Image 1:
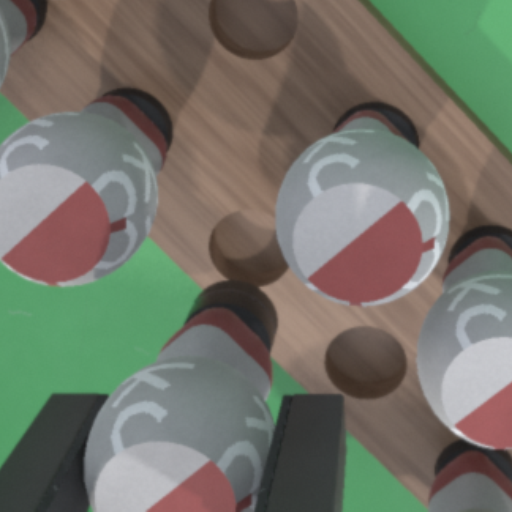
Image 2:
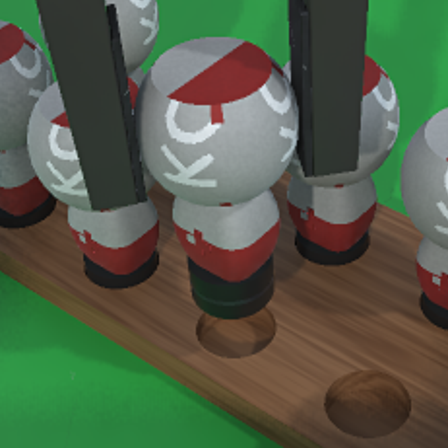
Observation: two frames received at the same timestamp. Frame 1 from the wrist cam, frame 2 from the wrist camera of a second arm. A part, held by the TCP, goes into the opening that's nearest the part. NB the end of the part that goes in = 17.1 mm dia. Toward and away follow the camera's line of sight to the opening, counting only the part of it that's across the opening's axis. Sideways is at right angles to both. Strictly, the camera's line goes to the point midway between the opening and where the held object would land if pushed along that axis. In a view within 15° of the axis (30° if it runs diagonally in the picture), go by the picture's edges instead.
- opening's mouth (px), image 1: (250, 249)
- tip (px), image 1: (235, 317)
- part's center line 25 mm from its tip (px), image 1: (207, 391)
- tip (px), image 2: (233, 290)
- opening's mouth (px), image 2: (236, 327)
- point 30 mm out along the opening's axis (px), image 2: (225, 225)
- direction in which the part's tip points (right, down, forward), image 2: [0.05, 0.71, 0.71]
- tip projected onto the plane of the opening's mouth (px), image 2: (239, 348)
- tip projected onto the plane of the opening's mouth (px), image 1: (251, 275)
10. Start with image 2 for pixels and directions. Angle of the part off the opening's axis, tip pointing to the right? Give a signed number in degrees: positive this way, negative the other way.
0
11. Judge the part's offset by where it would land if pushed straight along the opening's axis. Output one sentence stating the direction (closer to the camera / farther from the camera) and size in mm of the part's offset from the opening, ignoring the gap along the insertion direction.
The part is 6 mm closer to the camera.
